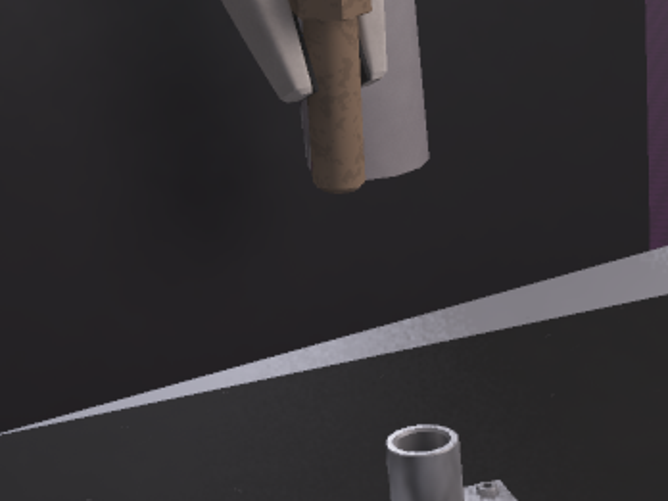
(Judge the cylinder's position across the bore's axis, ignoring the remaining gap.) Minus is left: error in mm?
-13.0 mm
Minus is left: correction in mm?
13.0 mm
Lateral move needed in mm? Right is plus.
13.0 mm
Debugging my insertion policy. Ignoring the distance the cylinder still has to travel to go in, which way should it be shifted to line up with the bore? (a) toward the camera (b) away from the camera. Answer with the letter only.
b
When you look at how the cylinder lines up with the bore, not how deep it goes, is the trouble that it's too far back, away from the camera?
No
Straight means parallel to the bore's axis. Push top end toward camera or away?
away
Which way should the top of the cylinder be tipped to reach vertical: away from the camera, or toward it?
away
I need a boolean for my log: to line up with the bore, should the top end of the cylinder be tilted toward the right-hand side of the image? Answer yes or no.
no
